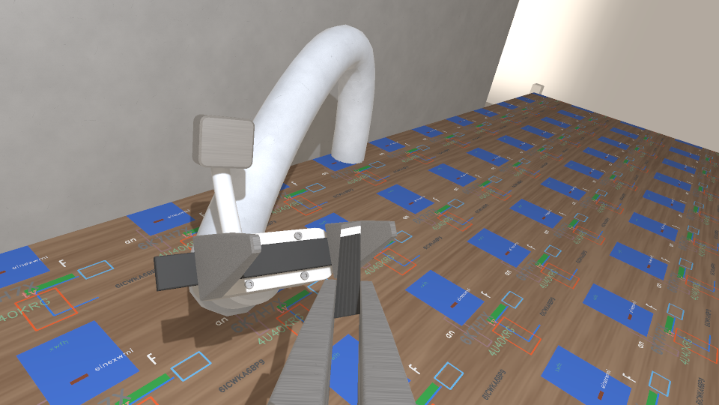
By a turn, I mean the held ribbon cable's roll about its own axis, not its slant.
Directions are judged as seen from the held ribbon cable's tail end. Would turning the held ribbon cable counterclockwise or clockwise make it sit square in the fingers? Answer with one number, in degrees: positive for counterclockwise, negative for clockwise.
-15.5

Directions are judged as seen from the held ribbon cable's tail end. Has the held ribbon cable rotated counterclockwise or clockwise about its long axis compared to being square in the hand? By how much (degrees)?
Counterclockwise, 15.5°

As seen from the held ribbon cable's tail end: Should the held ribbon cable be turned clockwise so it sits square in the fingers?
Yes
